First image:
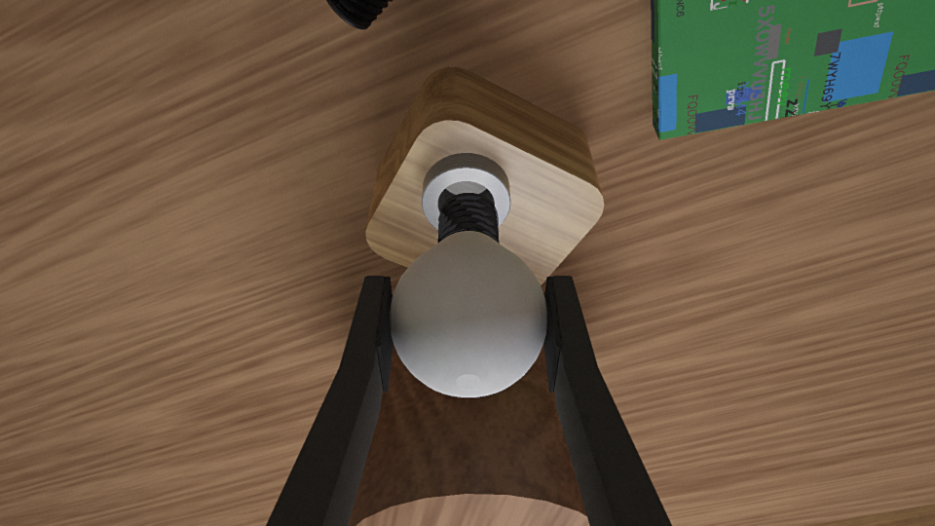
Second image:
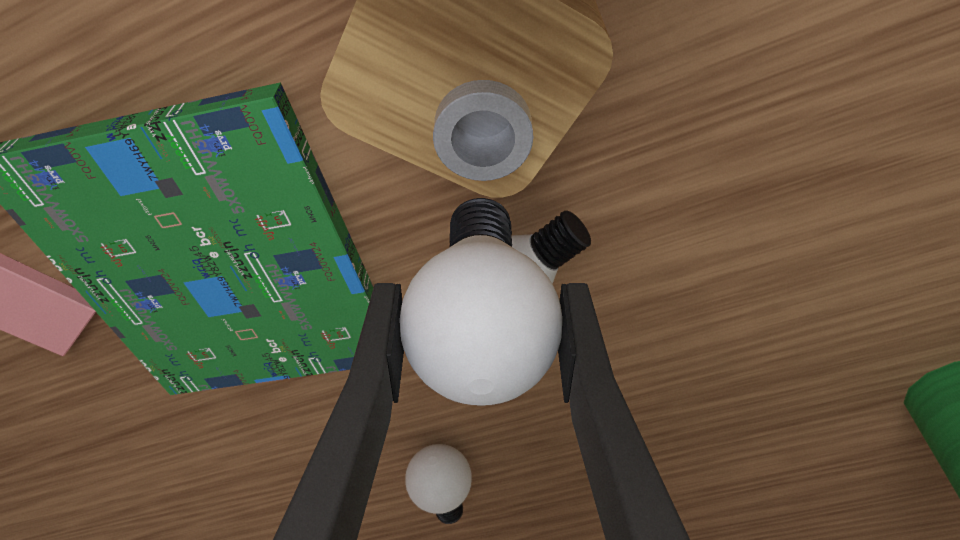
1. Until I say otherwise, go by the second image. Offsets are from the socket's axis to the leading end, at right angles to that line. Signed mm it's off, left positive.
0.8 mm
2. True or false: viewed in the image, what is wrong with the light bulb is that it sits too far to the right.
False
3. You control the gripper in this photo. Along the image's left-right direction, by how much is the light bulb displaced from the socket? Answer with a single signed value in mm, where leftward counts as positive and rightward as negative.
+0.8 mm
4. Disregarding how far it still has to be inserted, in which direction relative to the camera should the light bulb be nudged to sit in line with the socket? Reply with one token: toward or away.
toward
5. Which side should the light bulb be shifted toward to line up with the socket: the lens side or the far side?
the lens side
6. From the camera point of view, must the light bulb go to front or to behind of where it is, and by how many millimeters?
To front, 12.9 mm
